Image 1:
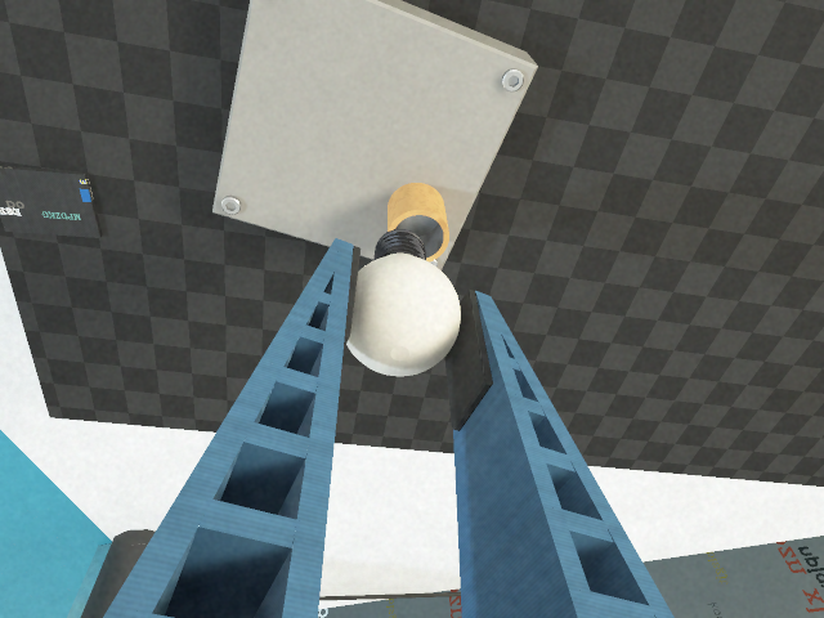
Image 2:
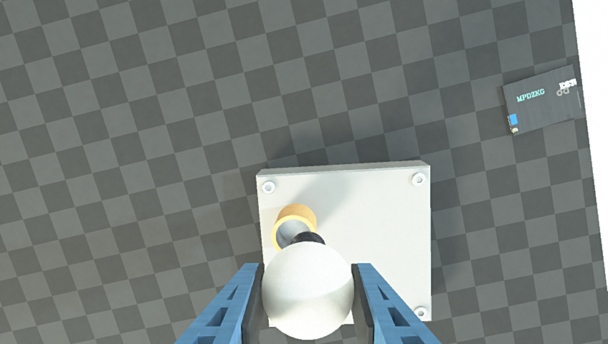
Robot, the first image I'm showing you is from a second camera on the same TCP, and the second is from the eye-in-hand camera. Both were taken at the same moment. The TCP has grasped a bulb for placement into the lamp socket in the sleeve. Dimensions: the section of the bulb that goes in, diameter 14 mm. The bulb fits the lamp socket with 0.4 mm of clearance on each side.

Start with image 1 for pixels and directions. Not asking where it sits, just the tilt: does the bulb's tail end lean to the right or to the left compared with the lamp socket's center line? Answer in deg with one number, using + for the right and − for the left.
-1
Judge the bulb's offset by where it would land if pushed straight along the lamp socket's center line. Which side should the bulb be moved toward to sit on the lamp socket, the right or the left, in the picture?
right
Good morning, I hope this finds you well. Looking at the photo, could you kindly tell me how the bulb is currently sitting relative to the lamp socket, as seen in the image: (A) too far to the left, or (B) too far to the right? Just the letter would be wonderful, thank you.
A
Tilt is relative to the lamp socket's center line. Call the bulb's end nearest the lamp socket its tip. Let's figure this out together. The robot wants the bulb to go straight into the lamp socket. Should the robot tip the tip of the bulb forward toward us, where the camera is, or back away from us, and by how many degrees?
Forward toward us, 2 degrees.
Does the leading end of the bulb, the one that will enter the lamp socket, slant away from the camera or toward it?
away
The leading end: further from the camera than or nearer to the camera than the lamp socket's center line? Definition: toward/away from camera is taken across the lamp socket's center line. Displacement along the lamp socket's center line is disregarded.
nearer
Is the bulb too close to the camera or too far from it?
Too close
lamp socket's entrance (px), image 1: (418,237)
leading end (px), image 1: (400,250)
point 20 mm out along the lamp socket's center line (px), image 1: (421,275)
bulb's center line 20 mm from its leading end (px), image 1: (400,290)
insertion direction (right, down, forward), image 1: [-0.04, -0.60, 0.80]
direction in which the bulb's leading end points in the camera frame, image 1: [-0.02, -0.57, 0.82]
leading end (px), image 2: (307,247)
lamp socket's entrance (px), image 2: (293,236)
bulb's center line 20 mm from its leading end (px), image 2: (307,272)
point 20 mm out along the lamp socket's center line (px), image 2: (289,256)
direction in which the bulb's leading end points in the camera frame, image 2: [0.00, -0.20, 0.98]
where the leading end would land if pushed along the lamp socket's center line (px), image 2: (308,237)
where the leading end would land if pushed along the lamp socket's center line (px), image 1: (399,230)
